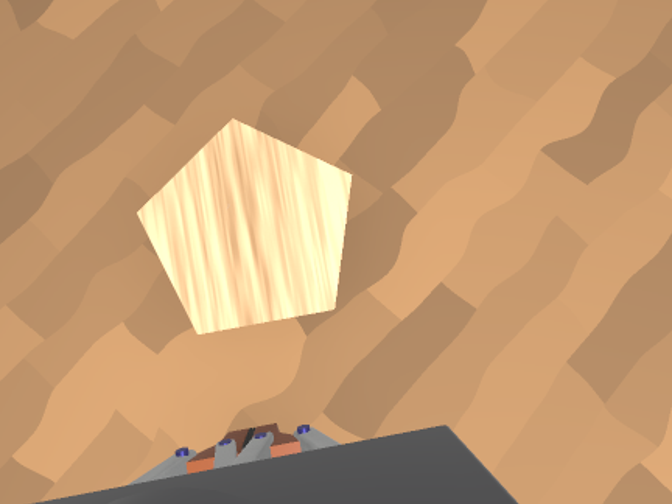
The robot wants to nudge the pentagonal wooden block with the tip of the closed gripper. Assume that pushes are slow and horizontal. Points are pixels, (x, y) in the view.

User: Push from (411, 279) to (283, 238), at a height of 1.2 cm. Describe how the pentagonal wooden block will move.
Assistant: It slides along with almost no turn.
